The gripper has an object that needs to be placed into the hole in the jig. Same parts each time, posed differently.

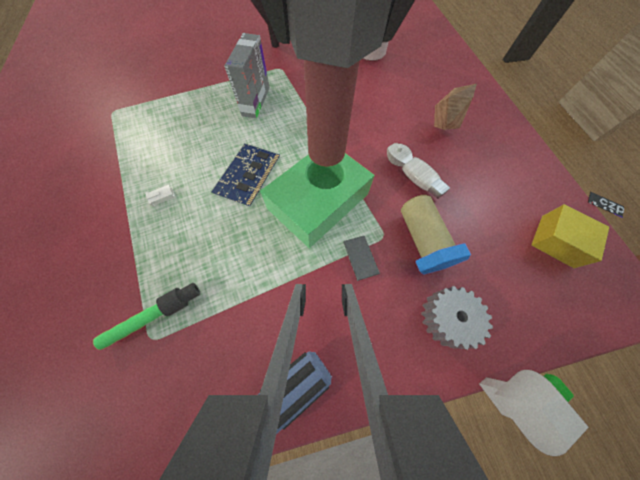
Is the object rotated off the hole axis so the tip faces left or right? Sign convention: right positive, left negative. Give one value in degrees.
0
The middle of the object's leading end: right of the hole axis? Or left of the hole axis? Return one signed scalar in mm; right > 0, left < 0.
0
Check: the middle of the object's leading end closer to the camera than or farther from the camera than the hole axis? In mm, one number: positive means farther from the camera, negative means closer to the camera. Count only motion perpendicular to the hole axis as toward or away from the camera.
1
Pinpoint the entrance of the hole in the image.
[325, 172]
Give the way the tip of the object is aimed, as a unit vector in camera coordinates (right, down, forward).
[-0.03, 0.39, 0.92]

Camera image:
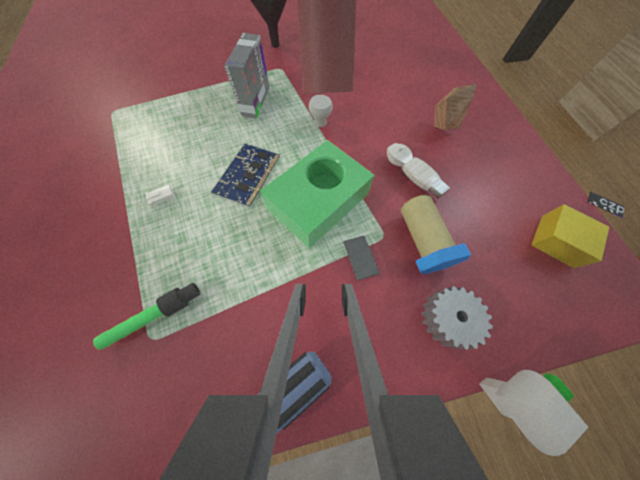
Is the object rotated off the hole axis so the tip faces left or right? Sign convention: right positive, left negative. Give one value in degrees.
4
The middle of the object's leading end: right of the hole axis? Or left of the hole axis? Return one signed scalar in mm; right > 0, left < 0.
-1
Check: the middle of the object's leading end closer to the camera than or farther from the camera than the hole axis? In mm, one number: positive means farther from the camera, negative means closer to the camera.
-3
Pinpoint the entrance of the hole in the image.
[325, 172]
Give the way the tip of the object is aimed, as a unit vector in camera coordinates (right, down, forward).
[0.03, 0.84, 0.54]

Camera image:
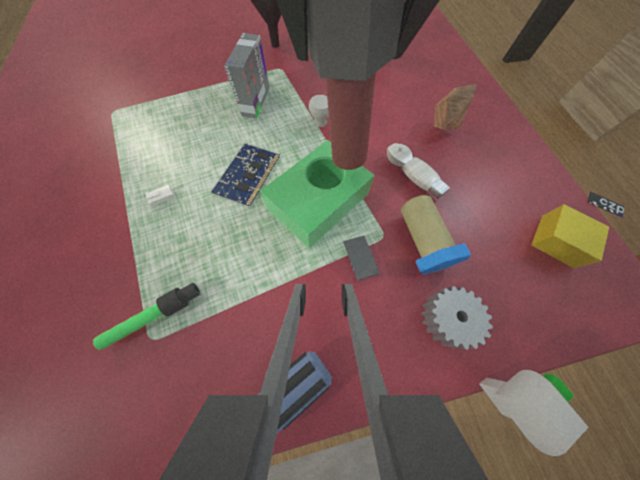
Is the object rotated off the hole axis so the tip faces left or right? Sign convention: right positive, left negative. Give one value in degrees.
7
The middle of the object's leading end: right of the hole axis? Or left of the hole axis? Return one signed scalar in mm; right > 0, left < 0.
18
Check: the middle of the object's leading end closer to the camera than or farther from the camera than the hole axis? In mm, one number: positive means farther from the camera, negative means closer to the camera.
8
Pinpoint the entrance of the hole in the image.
[325, 172]
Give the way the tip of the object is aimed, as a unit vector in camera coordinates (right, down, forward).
[0.09, 0.41, 0.91]
